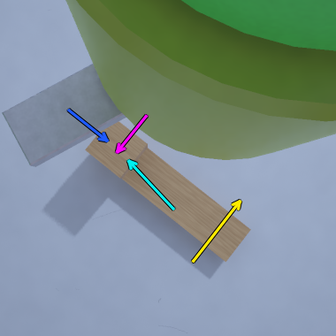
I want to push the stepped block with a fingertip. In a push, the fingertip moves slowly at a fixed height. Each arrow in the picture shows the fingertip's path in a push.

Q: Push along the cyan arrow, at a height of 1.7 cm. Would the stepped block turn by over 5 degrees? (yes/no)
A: no
